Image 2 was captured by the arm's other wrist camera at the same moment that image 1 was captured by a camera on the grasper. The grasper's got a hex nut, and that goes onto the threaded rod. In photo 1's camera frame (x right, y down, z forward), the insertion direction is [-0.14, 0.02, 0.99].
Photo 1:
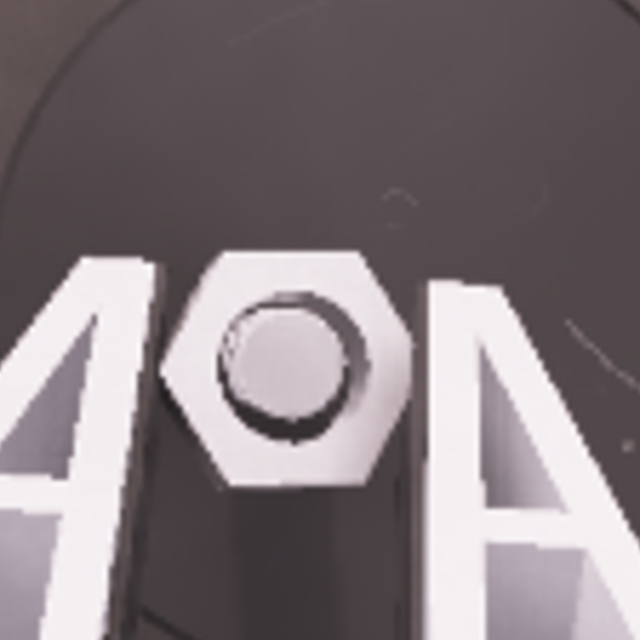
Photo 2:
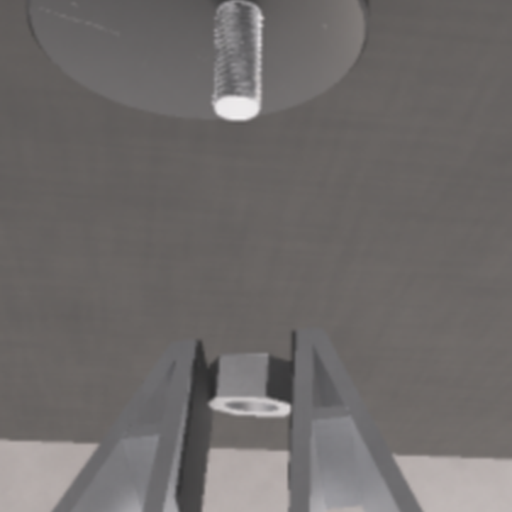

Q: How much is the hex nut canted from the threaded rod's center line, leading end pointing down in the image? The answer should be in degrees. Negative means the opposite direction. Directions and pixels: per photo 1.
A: 5
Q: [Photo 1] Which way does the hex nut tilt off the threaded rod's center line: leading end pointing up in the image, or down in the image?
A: down
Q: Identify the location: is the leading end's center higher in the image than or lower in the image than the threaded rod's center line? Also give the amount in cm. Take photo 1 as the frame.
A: 0.02 cm higher
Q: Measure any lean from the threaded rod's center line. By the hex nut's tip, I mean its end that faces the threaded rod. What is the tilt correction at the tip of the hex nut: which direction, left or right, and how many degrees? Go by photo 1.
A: Right, 4°
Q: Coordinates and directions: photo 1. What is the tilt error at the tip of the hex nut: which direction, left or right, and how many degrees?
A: Left, 4°
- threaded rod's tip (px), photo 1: (290, 363)
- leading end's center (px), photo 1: (276, 375)
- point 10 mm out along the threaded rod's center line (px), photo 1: (300, 366)
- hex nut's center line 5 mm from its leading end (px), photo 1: (289, 369)
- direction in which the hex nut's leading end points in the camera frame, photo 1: [-0.22, 0.11, 0.97]
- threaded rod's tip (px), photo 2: (236, 108)
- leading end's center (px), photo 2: (254, 363)
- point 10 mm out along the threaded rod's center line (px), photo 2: (235, 160)
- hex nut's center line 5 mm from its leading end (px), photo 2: (252, 395)
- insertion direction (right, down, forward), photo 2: [-0.01, -0.93, 0.37]
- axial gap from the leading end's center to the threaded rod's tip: 4.61 cm
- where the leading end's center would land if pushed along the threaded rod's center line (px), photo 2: (259, 107)
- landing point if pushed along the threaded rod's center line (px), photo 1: (235, 360)
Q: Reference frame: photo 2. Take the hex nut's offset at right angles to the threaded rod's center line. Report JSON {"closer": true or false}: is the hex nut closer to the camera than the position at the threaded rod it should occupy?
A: {"closer": true}
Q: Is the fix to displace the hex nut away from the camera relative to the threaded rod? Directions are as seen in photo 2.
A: Yes
